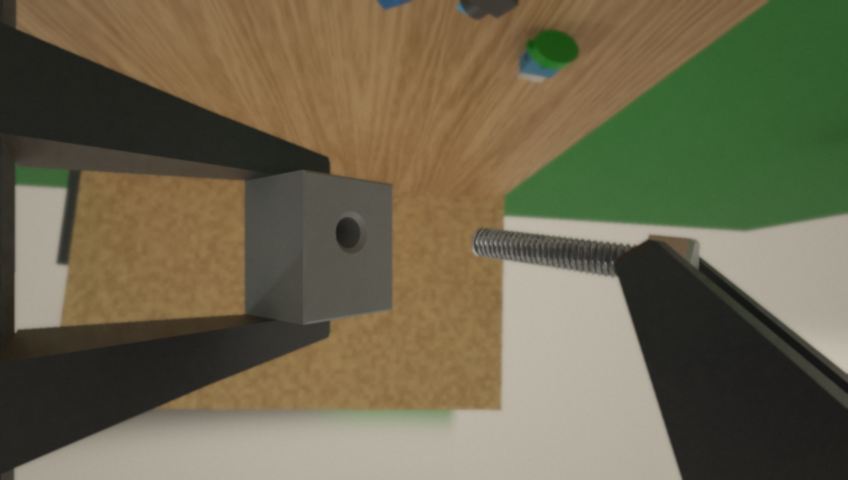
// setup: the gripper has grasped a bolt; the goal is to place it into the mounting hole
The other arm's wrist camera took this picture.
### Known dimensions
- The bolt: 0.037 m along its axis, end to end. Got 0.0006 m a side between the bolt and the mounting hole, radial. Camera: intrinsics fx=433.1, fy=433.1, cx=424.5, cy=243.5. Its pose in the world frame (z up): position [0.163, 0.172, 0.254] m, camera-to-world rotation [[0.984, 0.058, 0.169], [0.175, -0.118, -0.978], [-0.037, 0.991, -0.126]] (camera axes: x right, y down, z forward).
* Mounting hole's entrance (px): (351,232)
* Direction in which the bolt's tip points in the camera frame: [-0.76, -0.12, 0.64]

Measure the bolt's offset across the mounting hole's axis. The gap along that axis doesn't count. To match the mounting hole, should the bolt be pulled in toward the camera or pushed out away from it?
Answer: Pulled in

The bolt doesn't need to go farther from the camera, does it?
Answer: No, it doesn't.
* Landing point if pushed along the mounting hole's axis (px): (385,242)
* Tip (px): (479,241)

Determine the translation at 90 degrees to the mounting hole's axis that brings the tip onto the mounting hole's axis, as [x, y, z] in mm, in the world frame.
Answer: [-8.2, 7.1, -0.9]
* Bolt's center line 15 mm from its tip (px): (549,251)
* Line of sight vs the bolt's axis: 58°
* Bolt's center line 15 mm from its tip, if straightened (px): (550,240)
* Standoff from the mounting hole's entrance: 26 mm

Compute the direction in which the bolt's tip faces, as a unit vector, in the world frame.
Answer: [-0.65, -0.74, -0.17]

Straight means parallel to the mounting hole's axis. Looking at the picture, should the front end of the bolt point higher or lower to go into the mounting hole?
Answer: lower

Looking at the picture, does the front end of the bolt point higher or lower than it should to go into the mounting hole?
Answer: higher
